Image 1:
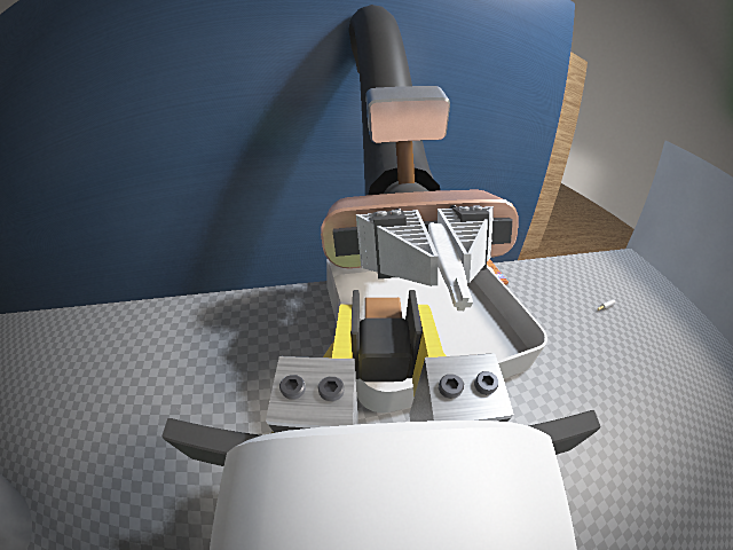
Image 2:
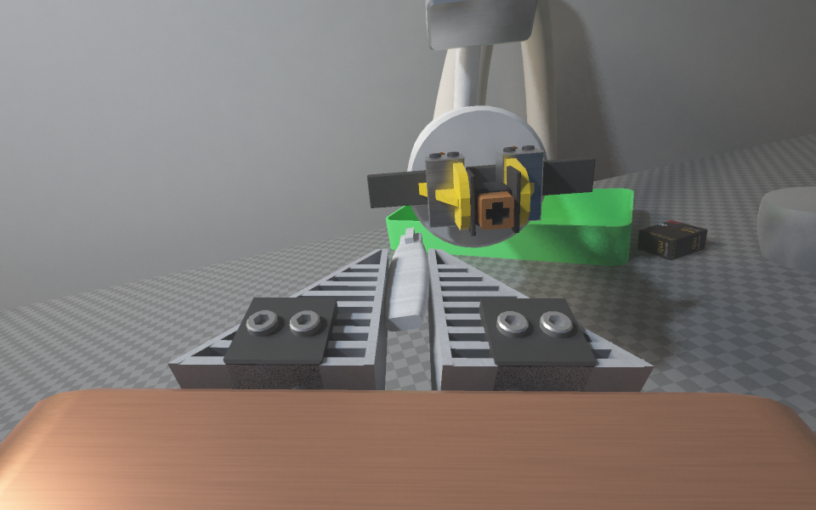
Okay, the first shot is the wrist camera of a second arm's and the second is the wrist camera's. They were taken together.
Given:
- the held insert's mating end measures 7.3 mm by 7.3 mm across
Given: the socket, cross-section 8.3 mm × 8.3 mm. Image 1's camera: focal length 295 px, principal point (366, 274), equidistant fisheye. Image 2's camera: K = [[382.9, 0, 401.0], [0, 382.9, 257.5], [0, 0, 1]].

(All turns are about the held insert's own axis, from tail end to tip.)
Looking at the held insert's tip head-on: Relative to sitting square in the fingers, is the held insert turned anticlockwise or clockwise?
clockwise
